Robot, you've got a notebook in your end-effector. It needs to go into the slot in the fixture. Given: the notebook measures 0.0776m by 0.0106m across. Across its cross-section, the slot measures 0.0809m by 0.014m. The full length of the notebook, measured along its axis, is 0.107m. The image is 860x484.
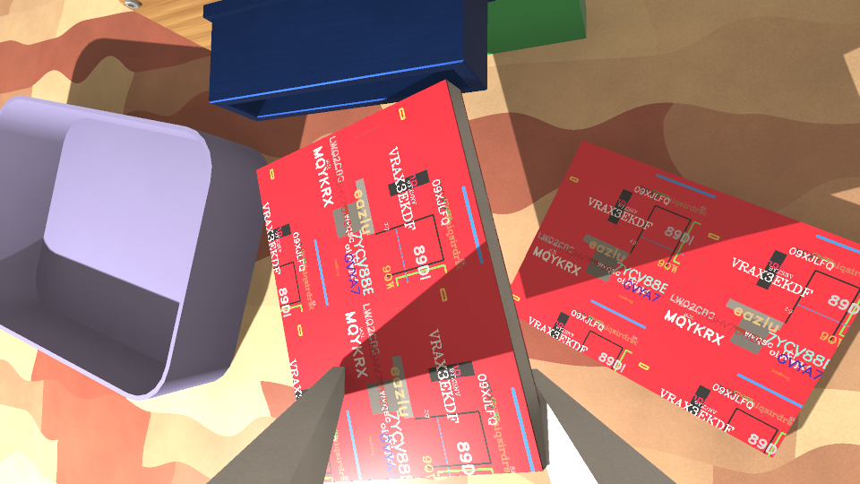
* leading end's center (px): (350,133)
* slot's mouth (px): (341,97)
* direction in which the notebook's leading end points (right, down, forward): [-0.22, -0.96, 0.16]
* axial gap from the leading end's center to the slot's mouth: 10.4 mm
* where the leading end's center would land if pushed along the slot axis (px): (350,102)
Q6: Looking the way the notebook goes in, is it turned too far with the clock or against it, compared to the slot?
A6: Against it
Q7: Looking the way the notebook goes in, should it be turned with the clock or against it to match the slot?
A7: With it
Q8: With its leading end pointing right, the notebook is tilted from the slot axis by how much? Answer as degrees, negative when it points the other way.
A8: -12
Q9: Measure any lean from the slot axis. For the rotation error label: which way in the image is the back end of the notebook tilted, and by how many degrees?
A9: Right, 12°
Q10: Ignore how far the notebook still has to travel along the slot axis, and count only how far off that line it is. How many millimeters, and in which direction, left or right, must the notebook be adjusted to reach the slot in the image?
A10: 3.0 mm, left
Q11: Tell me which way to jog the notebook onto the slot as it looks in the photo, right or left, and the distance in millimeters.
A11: Left, 3.0 millimeters
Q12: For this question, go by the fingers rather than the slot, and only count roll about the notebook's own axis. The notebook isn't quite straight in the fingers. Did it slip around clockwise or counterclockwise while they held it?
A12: It slipped around counterclockwise, 30 degrees.
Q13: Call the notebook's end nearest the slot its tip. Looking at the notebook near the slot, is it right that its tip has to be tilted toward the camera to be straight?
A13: Yes
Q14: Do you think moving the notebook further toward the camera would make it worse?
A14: No
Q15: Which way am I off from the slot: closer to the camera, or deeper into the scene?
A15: Deeper into the scene.
